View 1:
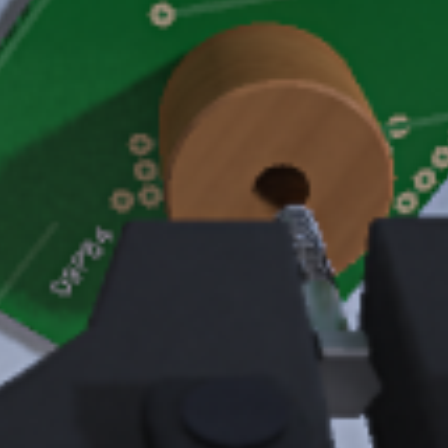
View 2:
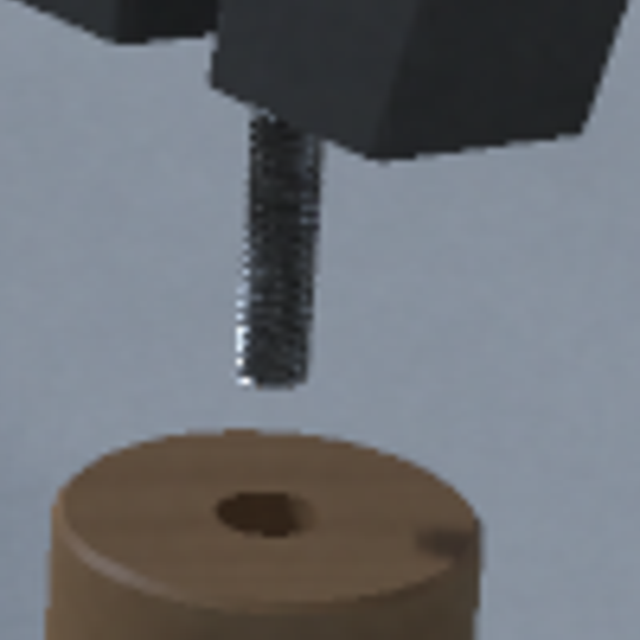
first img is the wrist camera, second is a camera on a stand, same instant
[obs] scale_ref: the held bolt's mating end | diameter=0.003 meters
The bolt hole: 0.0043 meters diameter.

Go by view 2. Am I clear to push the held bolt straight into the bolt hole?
Yes. It's lined up and straight, so push it straight in.
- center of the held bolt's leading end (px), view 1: (293, 223)
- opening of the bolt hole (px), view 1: (280, 191)
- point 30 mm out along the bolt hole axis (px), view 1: (343, 414)
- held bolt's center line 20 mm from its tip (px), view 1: (336, 372)
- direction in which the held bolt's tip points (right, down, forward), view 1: [0.01, -0.23, 0.97]
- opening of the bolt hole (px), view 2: (268, 513)
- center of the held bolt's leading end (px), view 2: (271, 377)
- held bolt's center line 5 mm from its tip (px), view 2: (279, 259)
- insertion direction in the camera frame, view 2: [-0.05, 0.87, 0.50]
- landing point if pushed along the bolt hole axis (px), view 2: (262, 512)
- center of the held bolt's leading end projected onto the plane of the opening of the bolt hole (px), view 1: (284, 189)
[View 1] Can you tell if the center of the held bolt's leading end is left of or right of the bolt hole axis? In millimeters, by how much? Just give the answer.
right, 0.3 mm
